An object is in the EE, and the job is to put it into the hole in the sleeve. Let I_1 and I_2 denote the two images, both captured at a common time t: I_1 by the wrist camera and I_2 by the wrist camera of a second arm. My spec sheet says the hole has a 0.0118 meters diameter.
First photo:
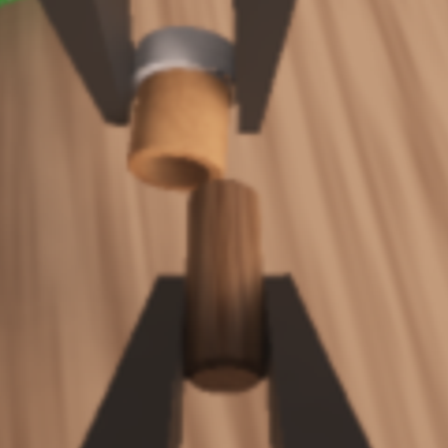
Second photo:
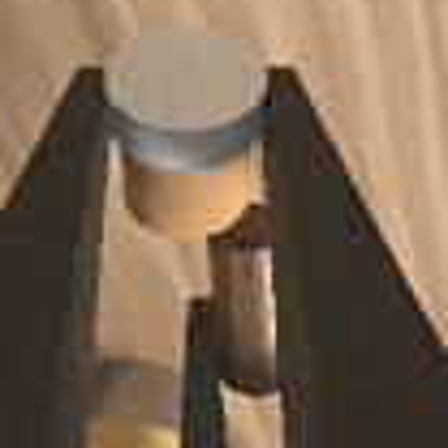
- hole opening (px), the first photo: (175, 171)
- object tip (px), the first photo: (223, 195)
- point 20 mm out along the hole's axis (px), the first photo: (162, 281)
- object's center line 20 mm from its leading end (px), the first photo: (224, 298)
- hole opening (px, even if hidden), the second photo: (185, 196)
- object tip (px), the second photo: (247, 221)
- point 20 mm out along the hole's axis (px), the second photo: (185, 276)
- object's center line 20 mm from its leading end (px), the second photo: (255, 317)
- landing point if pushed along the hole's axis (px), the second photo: (249, 201)
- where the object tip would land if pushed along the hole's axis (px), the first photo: (225, 171)
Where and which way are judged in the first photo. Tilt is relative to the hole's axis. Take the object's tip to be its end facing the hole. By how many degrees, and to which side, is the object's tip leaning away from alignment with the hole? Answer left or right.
3 degrees, left
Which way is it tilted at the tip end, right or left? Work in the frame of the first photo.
left
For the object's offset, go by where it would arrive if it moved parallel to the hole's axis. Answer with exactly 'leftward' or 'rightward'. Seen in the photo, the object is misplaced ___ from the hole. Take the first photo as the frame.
rightward
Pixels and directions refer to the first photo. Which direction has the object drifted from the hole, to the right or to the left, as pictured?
It has drifted to the right.
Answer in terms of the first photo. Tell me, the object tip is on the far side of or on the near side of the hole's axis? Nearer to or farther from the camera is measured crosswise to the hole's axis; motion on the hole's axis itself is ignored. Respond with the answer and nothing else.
near side
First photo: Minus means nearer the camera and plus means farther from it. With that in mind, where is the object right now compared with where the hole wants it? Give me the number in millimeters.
-1.9 mm
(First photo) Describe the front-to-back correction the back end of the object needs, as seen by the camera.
Leaning away from the camera
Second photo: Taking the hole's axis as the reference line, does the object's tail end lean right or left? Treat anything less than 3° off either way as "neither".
right
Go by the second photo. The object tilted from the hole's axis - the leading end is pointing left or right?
left
